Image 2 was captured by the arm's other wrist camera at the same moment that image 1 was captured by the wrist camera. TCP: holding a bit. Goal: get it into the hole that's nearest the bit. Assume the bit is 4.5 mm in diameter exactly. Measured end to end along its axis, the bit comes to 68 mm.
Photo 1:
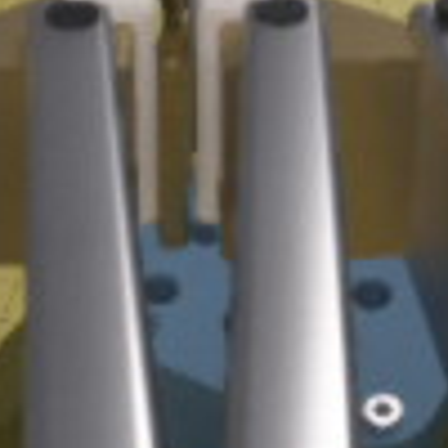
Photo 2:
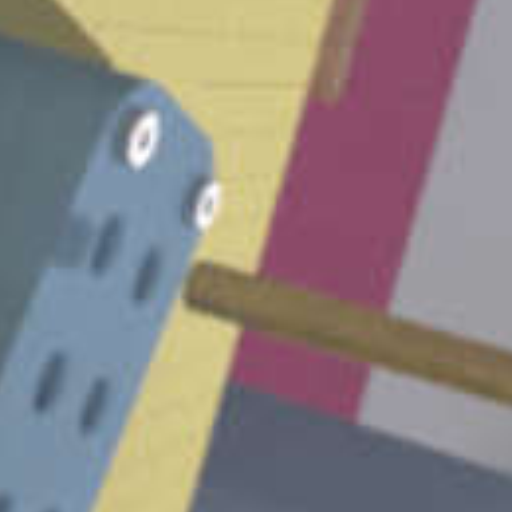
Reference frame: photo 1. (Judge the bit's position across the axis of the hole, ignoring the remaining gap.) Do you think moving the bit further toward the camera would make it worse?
No
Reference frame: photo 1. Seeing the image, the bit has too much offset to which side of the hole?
The right
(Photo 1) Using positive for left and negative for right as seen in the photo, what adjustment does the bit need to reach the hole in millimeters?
+2 mm
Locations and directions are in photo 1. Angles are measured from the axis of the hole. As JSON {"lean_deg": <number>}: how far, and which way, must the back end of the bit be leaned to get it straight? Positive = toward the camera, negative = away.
{"lean_deg": 2.8}
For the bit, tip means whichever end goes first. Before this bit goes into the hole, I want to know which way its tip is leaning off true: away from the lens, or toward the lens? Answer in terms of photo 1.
Toward the lens
